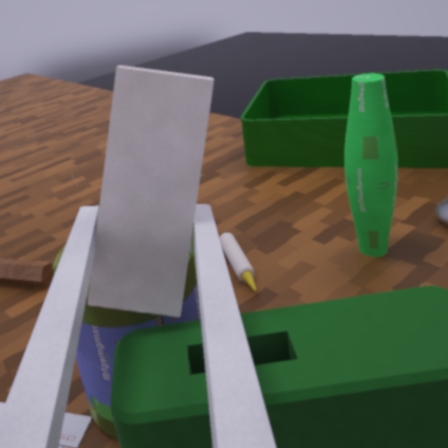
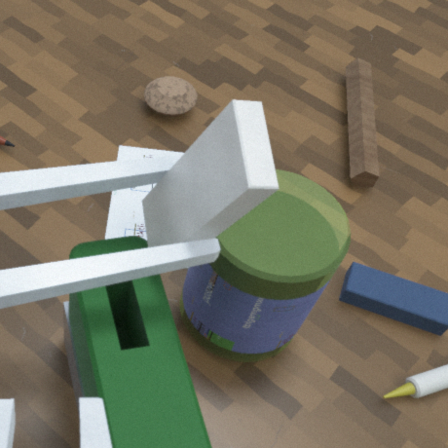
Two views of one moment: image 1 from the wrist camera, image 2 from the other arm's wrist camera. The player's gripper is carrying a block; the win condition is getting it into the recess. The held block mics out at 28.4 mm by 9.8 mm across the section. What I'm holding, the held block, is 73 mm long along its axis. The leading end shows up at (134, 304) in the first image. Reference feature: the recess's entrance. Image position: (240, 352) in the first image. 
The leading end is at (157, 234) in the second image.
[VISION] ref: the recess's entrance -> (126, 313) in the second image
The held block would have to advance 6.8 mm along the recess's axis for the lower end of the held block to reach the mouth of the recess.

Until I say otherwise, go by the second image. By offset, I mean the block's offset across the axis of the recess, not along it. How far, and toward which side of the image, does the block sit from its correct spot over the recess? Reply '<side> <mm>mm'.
right 6.1mm

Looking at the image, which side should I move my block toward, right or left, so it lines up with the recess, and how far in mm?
Left, 6.1 mm

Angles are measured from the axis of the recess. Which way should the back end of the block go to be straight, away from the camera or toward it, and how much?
Away from the camera, 11 degrees.

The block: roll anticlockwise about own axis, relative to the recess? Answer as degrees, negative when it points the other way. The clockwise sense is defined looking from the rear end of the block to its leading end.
-2

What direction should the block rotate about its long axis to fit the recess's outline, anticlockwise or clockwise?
anticlockwise

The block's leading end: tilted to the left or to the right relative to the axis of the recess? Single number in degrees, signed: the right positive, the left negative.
-18

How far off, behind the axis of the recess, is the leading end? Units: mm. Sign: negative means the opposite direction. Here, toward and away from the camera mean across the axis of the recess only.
34.0

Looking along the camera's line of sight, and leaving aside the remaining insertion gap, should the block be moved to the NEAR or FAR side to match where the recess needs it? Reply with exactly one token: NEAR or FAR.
NEAR

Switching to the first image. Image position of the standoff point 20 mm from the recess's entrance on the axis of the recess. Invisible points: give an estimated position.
(232, 292)

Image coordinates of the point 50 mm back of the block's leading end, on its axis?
(155, 147)

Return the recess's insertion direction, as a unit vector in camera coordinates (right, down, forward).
[0.16, 0.94, 0.31]

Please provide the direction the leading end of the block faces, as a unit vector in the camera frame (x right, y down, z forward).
[-0.13, 0.99, 0.09]

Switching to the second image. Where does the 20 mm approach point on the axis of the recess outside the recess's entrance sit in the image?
(131, 285)

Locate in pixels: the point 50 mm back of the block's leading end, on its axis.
(218, 178)

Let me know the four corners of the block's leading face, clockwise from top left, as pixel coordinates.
(142, 202), (162, 202), (172, 267), (151, 267)

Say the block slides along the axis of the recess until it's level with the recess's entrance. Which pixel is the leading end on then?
(155, 244)

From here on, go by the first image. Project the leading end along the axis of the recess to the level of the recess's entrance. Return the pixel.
(138, 322)

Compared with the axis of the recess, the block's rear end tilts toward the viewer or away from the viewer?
away

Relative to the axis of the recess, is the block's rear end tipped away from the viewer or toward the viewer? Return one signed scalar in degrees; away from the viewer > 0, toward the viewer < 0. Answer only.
12
